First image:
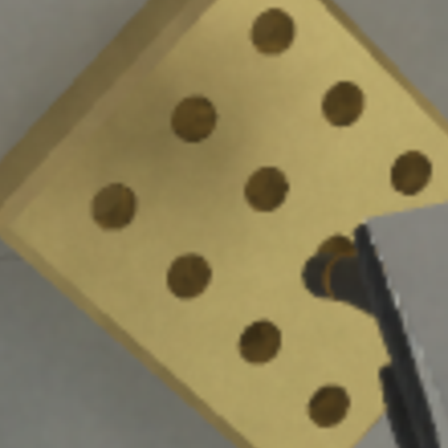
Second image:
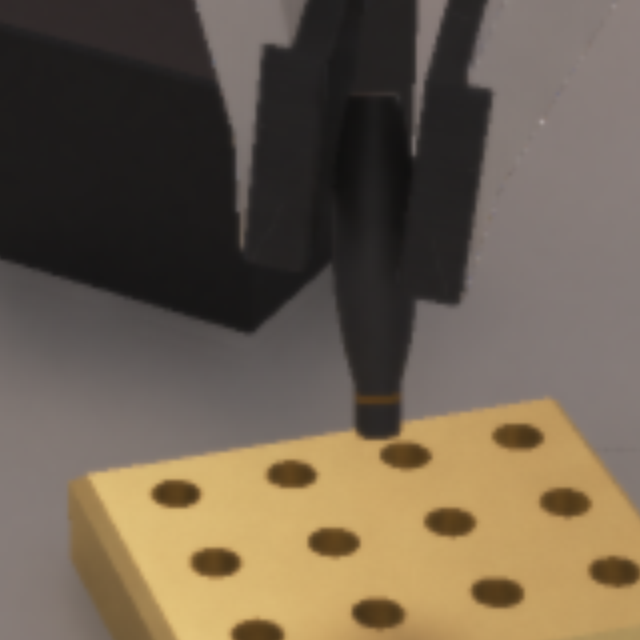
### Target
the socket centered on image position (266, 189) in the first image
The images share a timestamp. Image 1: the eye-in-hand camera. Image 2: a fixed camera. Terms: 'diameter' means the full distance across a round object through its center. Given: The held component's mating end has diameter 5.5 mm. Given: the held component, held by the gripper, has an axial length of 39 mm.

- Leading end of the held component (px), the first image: [316, 274]
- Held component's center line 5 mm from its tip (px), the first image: [345, 278]
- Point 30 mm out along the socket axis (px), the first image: [374, 267]
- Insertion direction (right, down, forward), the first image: [-0.28, -0.14, 0.95]
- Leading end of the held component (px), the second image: [378, 435]
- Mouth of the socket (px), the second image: [333, 542]
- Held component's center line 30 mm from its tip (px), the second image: [374, 176]
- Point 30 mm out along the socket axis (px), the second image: [340, 322]
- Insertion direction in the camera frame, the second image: [0.01, 0.86, 0.51]
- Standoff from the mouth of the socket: 16.8 mm
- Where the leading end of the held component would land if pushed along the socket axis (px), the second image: [374, 557]
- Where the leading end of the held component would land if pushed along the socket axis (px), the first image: [260, 230]

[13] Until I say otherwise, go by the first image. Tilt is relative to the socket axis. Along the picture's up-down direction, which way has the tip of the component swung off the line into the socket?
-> Downward

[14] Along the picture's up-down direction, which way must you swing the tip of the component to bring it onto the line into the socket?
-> Upward

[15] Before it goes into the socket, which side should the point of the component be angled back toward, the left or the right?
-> It should be angled back toward the right.

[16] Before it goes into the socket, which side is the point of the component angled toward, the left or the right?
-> It's angled toward the left.

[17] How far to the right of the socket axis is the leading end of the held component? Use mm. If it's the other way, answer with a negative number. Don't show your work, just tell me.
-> -0.7

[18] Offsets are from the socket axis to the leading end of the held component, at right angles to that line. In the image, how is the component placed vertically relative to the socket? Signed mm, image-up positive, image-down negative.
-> -5.5 mm

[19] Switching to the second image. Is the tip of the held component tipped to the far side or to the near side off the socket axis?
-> Near side

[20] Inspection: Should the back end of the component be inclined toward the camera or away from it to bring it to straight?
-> The back end should be inclined 21° toward the camera.
